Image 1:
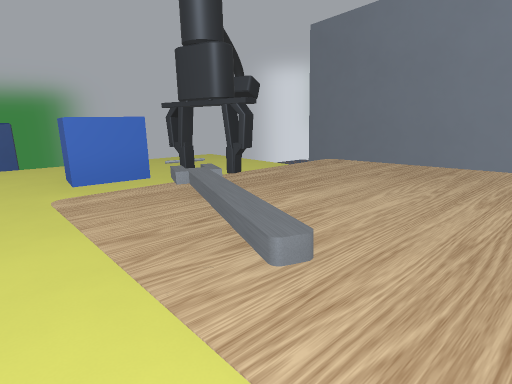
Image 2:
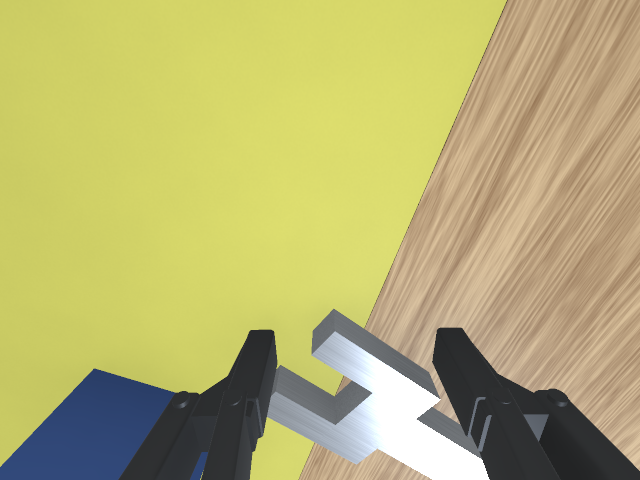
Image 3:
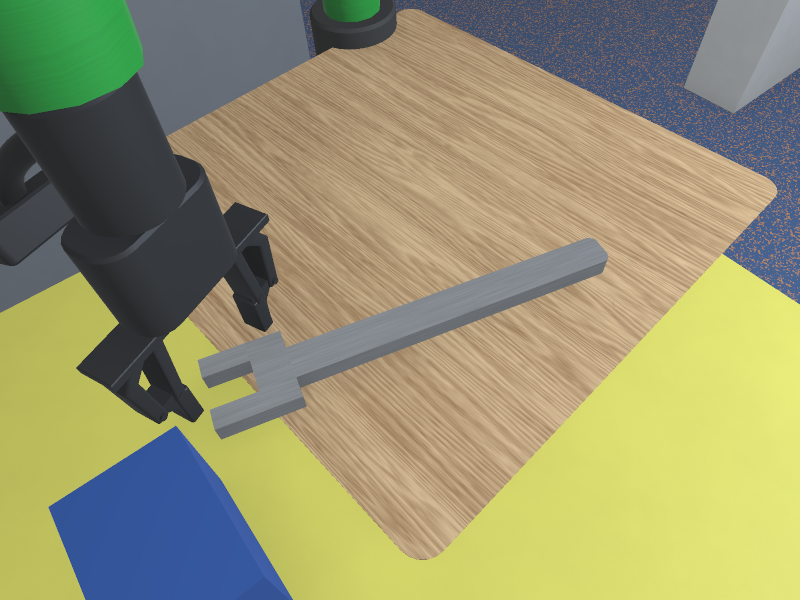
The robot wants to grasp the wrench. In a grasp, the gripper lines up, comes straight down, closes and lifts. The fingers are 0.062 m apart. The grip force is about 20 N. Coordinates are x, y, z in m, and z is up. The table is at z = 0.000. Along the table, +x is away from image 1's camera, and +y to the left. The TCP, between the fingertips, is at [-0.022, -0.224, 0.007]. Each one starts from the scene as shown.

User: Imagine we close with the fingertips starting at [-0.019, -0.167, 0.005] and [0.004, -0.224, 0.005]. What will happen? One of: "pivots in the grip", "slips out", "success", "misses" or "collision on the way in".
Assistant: collision on the way in

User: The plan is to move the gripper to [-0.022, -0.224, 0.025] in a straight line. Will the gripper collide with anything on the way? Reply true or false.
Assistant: false

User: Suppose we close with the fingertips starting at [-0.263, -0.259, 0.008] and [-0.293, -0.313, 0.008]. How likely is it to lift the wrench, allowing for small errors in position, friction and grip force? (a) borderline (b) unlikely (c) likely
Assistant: b

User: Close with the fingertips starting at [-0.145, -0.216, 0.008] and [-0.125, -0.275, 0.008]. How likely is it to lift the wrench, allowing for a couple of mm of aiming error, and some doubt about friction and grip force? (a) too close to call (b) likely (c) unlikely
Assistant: b

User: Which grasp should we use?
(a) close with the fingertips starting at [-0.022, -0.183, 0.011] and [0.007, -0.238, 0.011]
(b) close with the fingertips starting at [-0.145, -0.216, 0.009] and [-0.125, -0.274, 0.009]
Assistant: (b)

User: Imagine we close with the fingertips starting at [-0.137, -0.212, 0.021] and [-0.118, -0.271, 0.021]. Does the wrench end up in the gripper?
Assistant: No

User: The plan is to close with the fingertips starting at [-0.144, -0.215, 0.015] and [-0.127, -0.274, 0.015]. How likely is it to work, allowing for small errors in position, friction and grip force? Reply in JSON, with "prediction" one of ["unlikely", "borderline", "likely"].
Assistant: {"prediction": "borderline"}

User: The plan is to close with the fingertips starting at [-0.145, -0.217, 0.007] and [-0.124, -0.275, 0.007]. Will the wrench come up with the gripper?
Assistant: Yes

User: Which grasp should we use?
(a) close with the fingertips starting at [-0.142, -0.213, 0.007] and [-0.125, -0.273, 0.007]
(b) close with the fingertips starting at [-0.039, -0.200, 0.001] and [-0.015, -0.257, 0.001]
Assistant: (a)

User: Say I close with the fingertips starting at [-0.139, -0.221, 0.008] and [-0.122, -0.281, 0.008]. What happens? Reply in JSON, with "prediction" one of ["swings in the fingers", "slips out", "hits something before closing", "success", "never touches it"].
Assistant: {"prediction": "success"}
